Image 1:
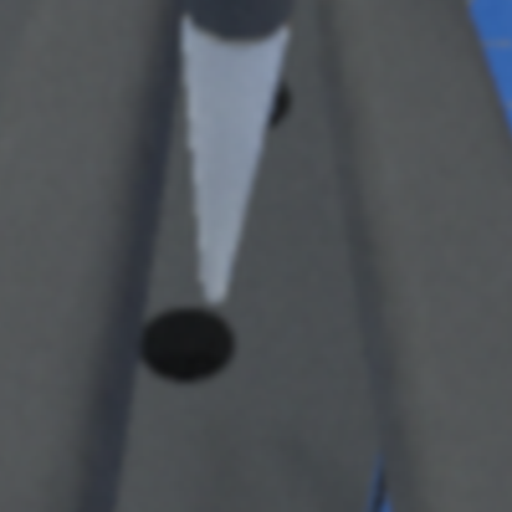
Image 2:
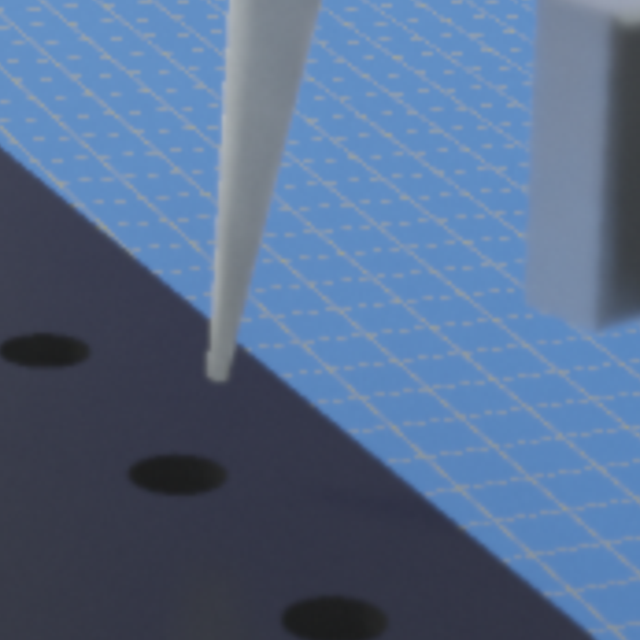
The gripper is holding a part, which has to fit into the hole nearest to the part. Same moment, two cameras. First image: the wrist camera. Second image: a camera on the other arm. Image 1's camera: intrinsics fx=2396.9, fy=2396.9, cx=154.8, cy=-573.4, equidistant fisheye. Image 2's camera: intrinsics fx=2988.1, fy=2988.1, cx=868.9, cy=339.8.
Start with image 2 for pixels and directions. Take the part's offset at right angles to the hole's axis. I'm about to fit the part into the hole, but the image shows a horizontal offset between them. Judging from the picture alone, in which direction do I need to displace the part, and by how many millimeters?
Left, 3.1 mm.
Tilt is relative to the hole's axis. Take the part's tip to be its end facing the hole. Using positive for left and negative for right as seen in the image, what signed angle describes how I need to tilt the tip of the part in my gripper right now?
-5.5°
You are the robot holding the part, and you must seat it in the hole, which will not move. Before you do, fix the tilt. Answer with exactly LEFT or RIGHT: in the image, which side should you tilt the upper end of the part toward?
LEFT
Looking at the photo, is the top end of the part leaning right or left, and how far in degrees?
Right, 5.5°
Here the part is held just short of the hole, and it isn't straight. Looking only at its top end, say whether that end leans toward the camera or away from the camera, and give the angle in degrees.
Toward the camera, 1.5°
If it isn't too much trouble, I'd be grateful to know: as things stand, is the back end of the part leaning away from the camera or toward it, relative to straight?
Toward
